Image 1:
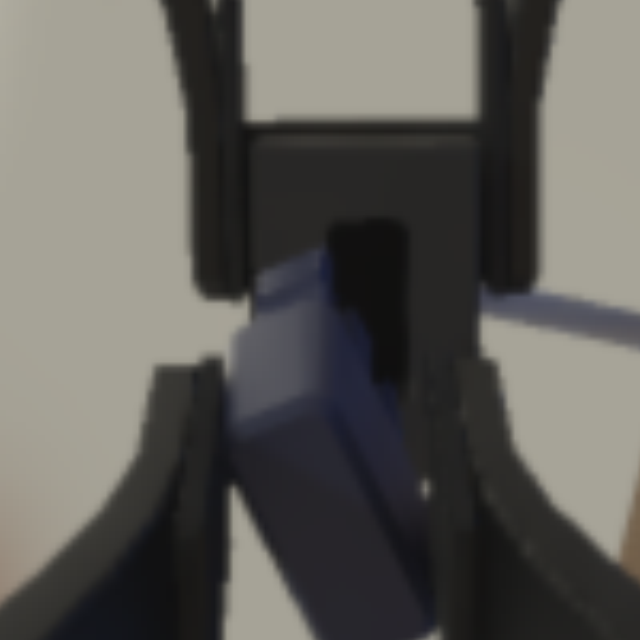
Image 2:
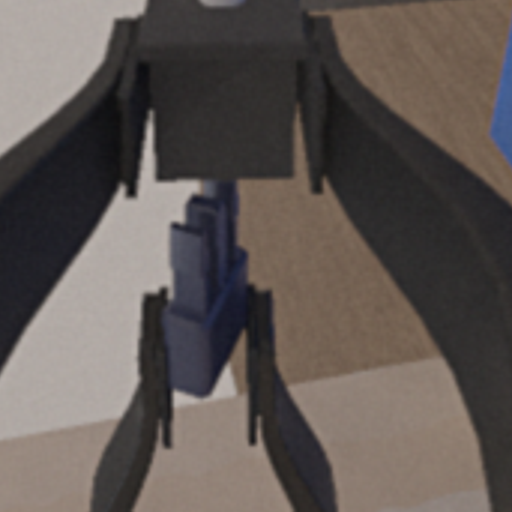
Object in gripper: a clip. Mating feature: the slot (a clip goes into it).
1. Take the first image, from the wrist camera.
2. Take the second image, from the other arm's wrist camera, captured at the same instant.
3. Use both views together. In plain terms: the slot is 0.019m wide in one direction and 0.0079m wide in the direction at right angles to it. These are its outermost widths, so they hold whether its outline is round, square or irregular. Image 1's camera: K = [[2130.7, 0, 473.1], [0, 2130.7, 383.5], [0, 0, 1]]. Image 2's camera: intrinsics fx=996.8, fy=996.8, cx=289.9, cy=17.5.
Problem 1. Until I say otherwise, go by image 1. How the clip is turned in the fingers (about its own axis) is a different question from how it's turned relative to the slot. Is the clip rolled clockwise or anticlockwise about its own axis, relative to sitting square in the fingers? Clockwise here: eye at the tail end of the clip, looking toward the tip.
Anticlockwise

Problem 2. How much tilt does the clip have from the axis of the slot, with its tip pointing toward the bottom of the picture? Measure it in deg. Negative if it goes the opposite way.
-12

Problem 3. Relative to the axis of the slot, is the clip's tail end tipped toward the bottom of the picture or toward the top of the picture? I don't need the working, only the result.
Down

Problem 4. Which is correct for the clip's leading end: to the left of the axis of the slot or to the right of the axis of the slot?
Left

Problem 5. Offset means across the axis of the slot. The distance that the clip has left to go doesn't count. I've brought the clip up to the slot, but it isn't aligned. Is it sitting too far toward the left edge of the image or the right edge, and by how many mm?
The left edge, 3.8 mm

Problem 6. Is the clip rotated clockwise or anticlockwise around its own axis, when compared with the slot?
Anticlockwise

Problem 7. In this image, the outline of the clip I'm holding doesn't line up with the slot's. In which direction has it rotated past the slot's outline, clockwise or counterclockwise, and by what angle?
Counterclockwise, 24°.
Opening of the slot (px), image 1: (368, 318)
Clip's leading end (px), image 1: (329, 335)
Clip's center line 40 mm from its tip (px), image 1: (330, 533)
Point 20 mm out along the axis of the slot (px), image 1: (373, 351)
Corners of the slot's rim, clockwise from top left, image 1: (325, 219), (408, 218), (411, 415), (329, 417)
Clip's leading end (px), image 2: (204, 201)
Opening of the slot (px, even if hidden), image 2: (225, 130)
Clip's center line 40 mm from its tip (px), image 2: (209, 348)
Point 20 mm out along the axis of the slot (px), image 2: (226, 231)
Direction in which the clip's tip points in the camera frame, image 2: [0.03, -0.83, -0.56]
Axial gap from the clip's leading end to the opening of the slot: 13.5 mm
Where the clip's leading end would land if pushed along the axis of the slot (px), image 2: (202, 132)
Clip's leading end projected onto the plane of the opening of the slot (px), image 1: (329, 314)
